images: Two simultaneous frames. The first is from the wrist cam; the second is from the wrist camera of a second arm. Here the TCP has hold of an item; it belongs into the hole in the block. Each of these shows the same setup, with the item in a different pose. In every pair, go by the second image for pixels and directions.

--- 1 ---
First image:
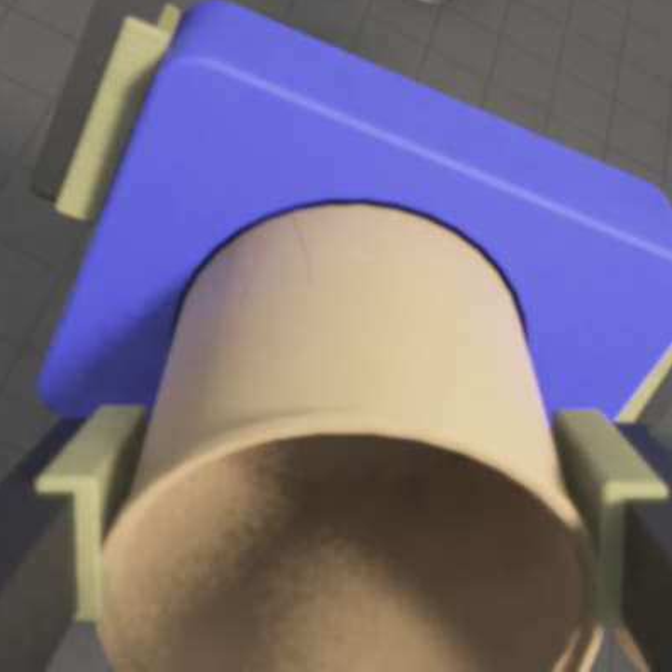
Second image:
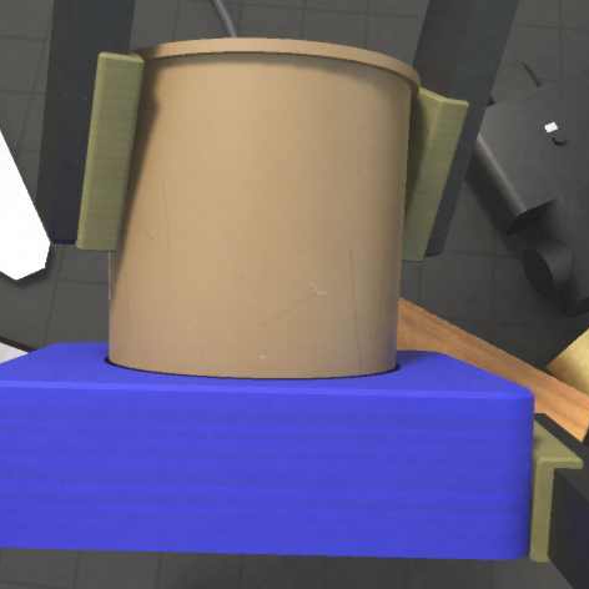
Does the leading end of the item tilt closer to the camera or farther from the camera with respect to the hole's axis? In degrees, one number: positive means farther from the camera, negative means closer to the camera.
0
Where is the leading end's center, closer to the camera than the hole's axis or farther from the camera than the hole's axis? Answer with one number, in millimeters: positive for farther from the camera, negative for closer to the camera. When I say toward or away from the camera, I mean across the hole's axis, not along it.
0.0

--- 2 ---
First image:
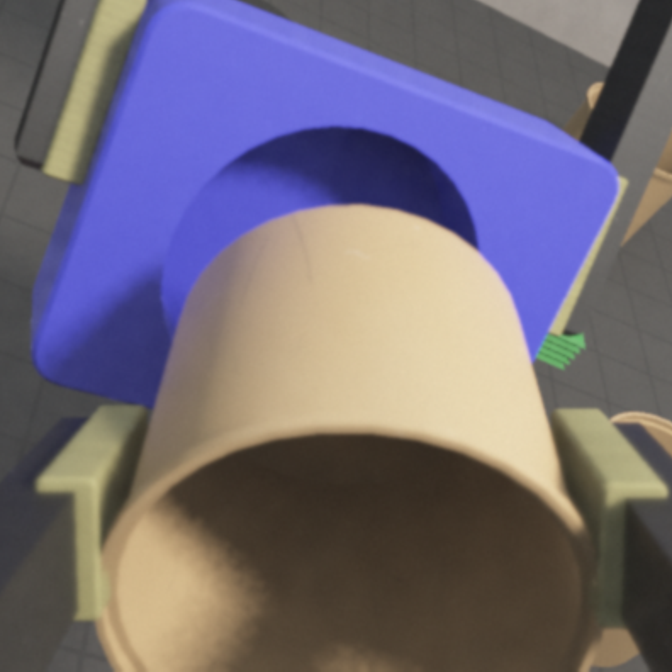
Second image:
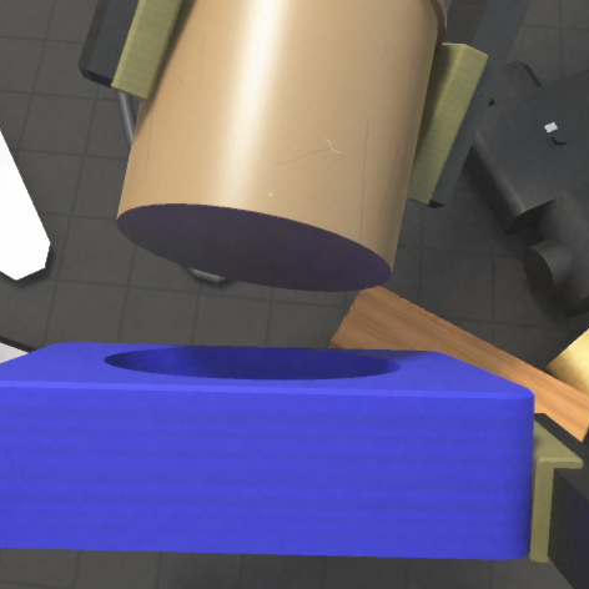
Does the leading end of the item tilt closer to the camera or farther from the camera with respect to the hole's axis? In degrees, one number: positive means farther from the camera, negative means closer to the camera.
-13
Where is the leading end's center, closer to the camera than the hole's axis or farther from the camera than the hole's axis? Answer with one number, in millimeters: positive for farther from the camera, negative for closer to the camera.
3.5

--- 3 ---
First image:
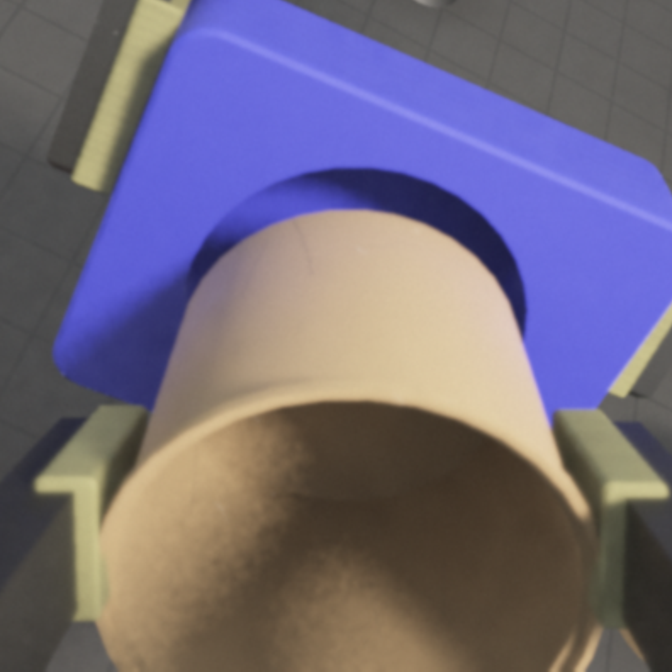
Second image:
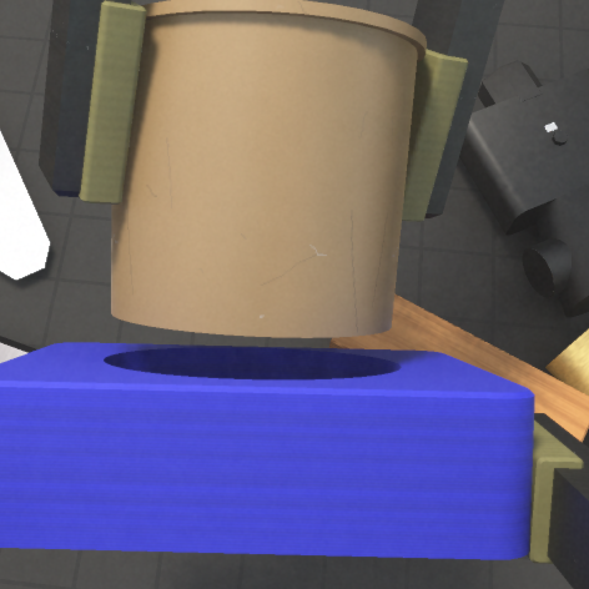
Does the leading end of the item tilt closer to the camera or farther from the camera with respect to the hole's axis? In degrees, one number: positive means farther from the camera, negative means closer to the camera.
3
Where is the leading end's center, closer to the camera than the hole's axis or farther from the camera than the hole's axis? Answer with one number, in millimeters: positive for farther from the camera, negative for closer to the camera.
2.9

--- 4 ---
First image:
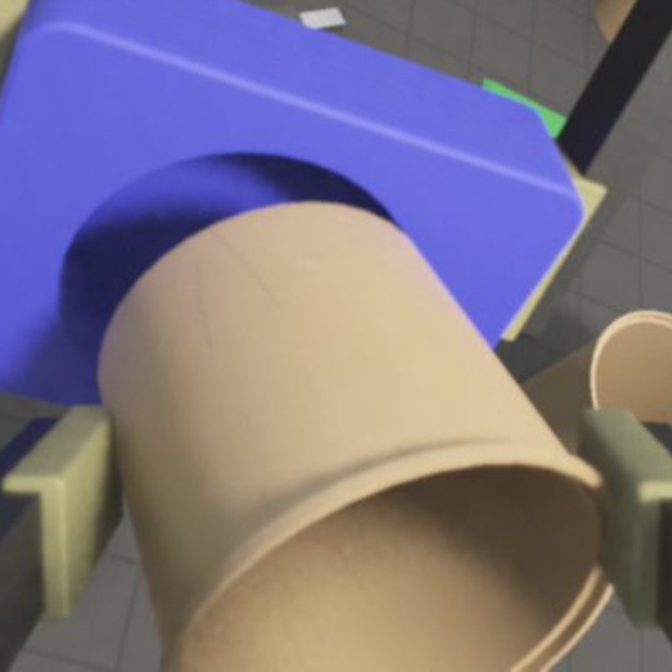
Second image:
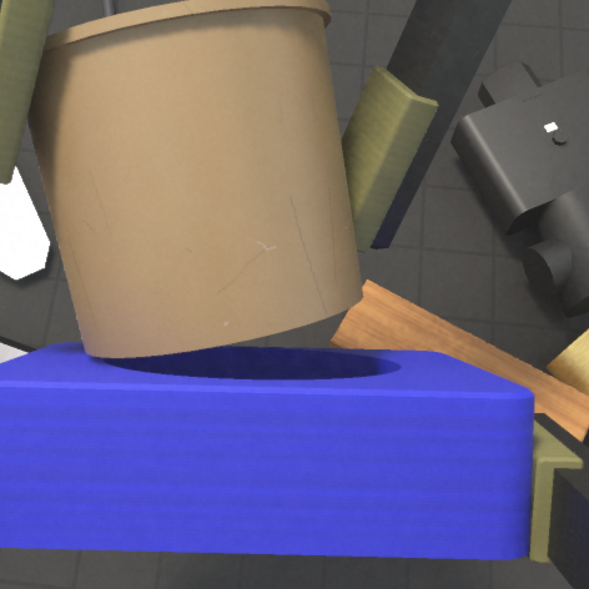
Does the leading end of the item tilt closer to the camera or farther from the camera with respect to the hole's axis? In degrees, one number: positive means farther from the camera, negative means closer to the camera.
6
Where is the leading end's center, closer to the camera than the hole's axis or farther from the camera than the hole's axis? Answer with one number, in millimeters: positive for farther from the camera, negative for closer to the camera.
1.2

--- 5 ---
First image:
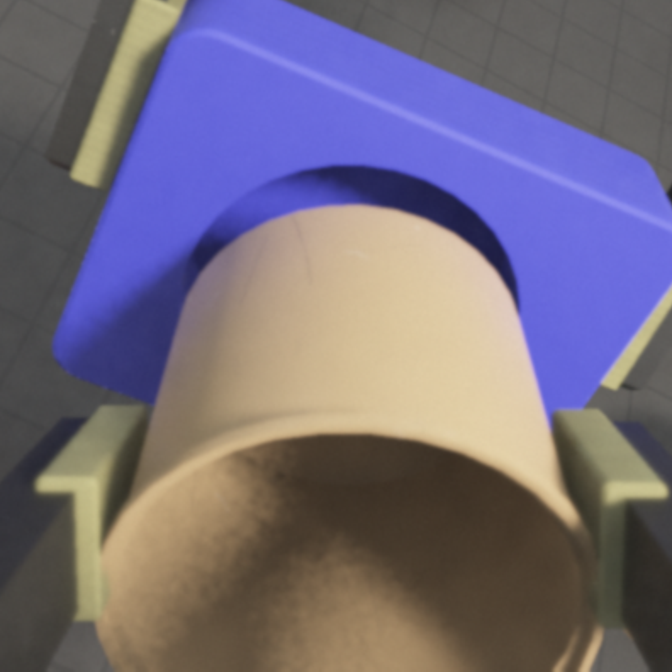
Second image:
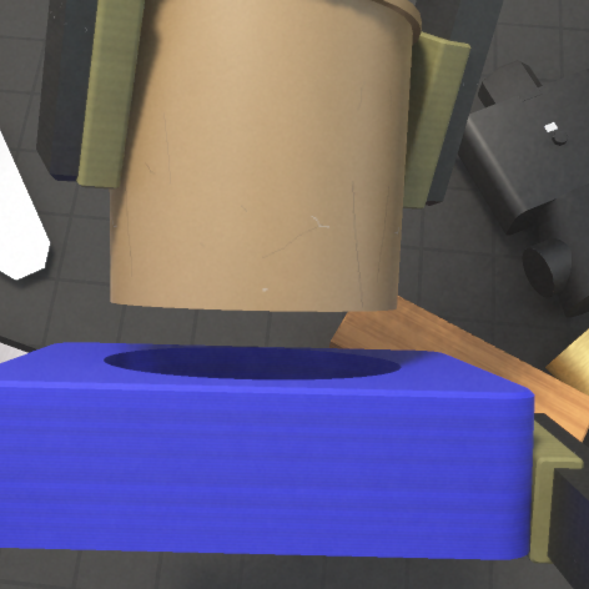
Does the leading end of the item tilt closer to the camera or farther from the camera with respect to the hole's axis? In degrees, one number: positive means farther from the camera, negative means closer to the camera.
0
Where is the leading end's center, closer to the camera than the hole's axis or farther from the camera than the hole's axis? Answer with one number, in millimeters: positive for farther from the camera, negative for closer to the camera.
0.0
